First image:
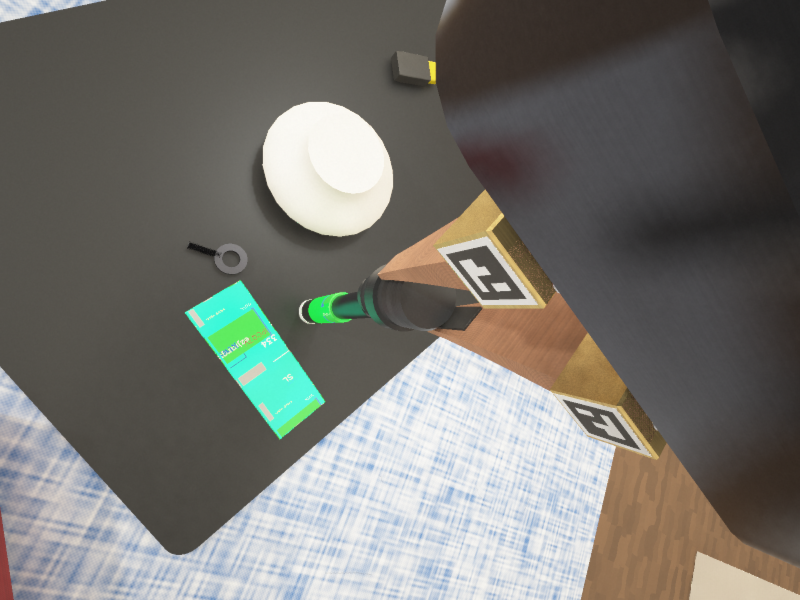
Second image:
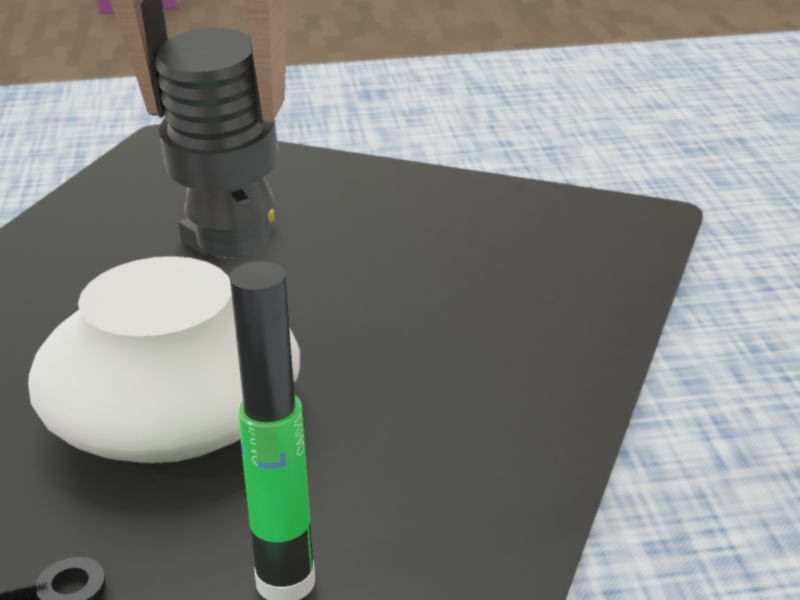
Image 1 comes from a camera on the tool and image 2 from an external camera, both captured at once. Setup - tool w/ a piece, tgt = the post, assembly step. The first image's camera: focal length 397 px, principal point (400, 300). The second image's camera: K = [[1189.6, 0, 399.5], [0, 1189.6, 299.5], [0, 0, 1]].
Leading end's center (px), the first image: (376, 295)
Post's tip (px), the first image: (373, 303)
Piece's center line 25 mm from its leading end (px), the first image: (396, 296)
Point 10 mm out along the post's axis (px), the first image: (382, 301)
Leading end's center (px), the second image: (234, 236)
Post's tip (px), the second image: (257, 275)
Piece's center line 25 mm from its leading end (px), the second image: (222, 157)
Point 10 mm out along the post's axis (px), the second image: (254, 243)
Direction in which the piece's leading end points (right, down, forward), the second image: [0.04, 0.78, 0.63]
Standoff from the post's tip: 12 mm
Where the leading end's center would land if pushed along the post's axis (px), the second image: (238, 275)
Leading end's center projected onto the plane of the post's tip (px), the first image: (366, 297)
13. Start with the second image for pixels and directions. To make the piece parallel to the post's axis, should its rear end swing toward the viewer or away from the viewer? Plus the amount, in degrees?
Away, 7°
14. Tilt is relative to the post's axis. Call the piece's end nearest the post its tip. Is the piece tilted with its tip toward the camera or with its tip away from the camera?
It's tilted 7° with its tip away from the camera.
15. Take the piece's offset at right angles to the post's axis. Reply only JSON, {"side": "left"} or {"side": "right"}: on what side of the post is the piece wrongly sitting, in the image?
{"side": "left"}
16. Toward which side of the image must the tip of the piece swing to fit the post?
Left
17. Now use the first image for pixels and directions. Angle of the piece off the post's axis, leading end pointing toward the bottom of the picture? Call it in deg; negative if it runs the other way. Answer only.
-4
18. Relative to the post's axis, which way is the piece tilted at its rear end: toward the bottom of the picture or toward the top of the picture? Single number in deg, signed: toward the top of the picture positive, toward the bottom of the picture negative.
-4
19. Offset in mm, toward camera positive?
4 mm
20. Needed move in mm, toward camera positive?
-4 mm
